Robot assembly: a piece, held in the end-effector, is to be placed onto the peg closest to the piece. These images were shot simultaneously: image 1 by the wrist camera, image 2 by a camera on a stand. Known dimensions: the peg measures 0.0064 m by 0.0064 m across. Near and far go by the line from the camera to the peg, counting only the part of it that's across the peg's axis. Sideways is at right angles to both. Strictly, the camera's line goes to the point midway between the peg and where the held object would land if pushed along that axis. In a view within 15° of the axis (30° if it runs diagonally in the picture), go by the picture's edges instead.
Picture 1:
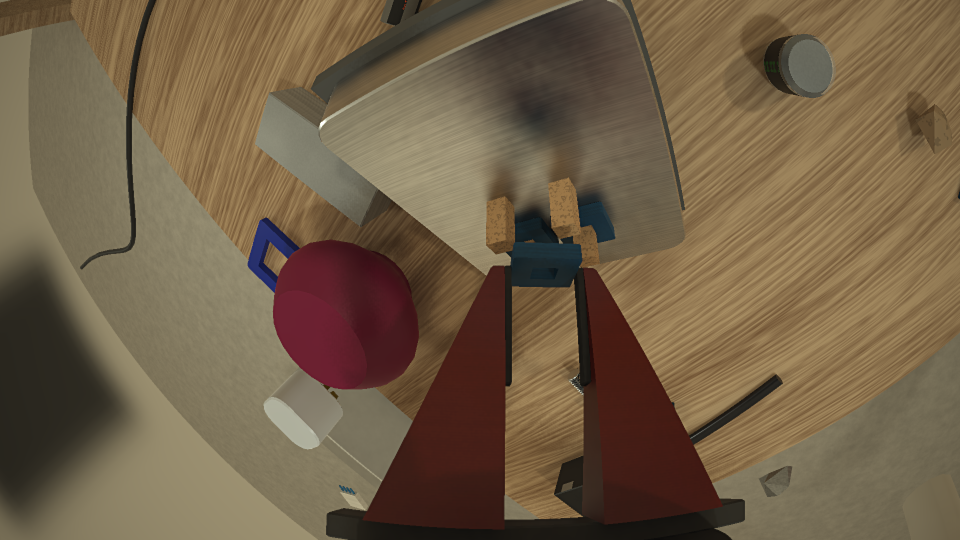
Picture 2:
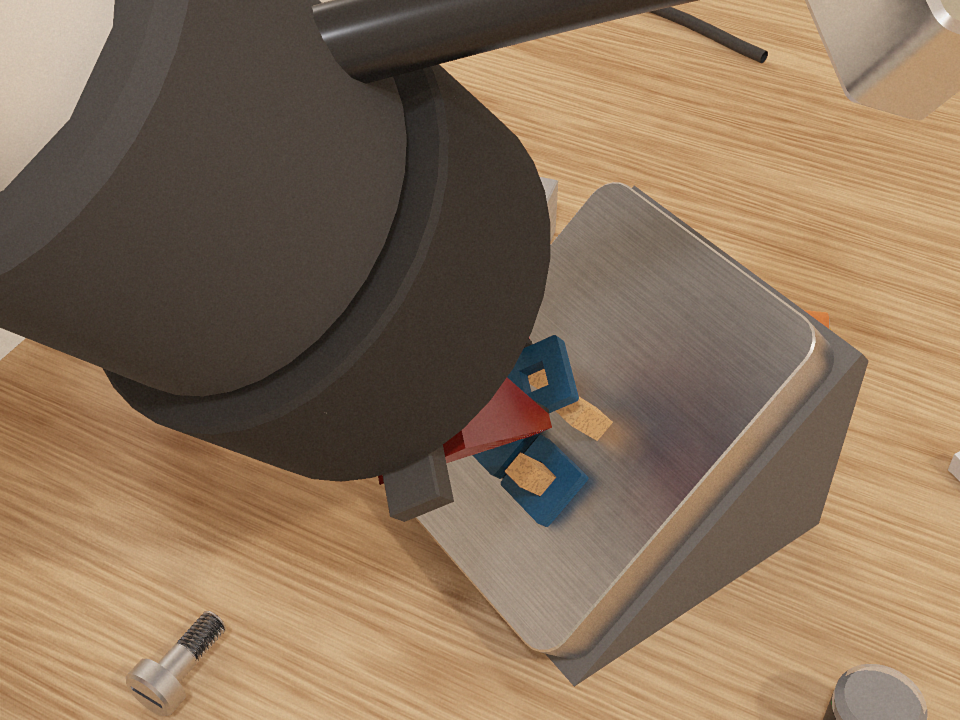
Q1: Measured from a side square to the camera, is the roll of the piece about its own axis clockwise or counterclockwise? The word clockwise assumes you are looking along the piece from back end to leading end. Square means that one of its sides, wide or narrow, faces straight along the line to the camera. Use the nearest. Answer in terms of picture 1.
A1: Clockwise
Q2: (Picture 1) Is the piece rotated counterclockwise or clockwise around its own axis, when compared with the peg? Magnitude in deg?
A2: 29.9 degrees clockwise
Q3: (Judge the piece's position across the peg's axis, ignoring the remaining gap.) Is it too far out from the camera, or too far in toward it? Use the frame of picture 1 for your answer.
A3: Too far out from the camera, 1.7 mm.
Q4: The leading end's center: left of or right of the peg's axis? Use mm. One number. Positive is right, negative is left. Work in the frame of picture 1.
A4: -6.9
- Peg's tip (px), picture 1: (566, 231)
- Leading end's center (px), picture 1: (543, 258)
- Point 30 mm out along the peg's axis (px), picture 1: (574, 336)
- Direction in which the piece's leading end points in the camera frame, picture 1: [0.02, -0.90, 0.45]
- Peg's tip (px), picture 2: (571, 408)
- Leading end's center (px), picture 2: (542, 382)
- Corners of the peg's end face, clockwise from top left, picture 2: (571, 391), (587, 406), (570, 425), (555, 410)
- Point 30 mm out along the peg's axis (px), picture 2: (513, 374)
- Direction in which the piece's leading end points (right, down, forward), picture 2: [0.51, 0.30, 0.81]
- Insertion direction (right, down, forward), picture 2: [0.51, 0.30, 0.81]
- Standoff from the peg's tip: 7.1 mm
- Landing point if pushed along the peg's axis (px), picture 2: (555, 390)
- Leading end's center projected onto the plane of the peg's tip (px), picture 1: (542, 236)
